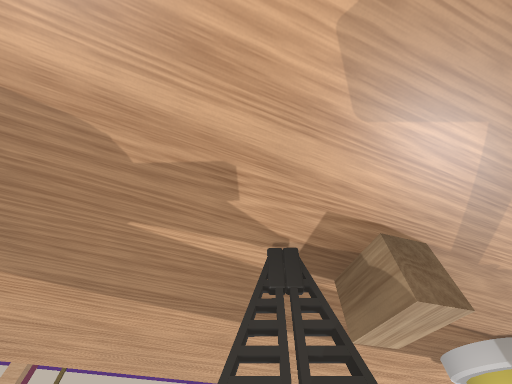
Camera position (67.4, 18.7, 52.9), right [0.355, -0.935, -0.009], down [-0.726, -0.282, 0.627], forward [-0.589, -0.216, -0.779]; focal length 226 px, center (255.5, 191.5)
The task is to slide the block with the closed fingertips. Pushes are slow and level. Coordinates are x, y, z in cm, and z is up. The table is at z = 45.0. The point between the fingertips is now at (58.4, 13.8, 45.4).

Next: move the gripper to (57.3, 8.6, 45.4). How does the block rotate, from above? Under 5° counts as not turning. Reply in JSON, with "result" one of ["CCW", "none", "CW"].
{"result": "CCW"}

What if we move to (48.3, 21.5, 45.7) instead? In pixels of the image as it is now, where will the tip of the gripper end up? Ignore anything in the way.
(126, 311)

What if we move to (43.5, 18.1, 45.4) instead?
(167, 336)

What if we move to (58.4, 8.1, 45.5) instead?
(369, 273)
